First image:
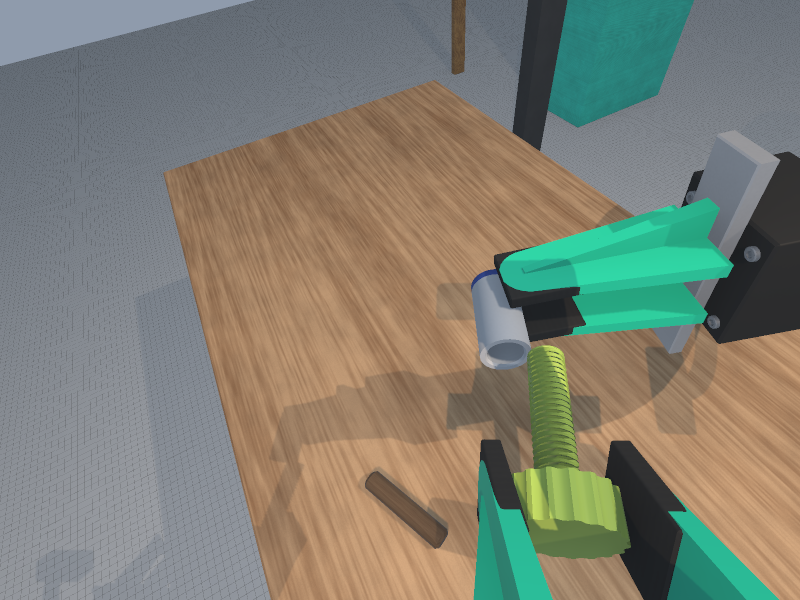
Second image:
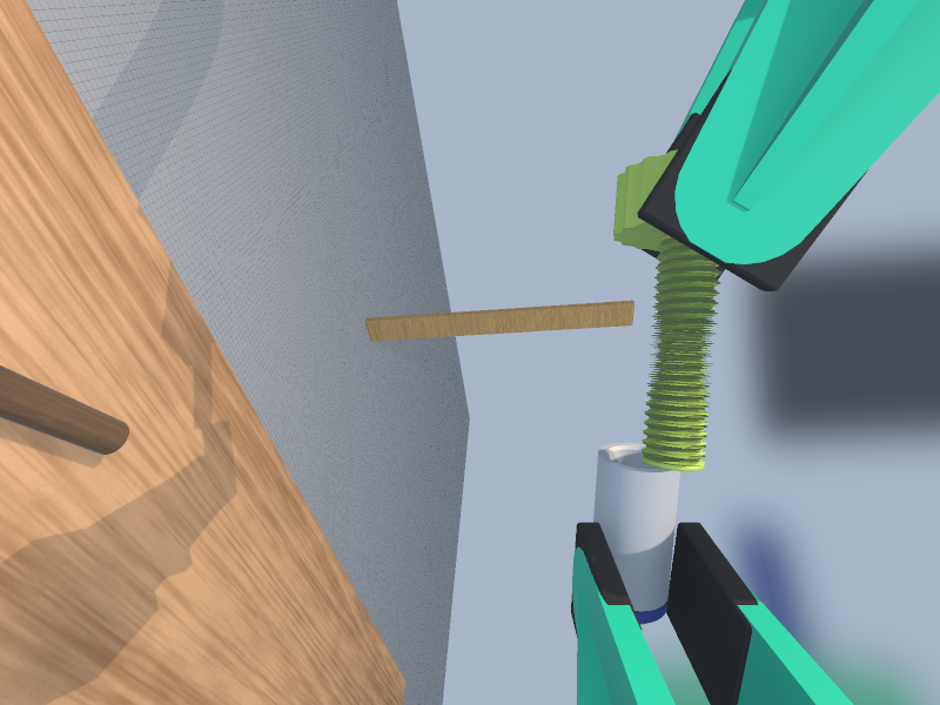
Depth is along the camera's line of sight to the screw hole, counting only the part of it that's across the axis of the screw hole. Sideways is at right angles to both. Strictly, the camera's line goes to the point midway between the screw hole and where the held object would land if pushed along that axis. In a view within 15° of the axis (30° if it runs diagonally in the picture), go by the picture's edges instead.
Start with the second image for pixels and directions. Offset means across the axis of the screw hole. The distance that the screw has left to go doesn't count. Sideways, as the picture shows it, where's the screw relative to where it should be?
Too far right
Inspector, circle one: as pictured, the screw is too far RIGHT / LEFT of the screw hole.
Right
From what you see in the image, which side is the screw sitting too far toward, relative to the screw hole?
The right
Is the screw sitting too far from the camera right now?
No
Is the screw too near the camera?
Yes
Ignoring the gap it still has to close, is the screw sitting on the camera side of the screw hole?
Yes
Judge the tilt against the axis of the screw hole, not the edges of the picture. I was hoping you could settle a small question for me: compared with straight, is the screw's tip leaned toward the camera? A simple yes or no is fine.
Yes
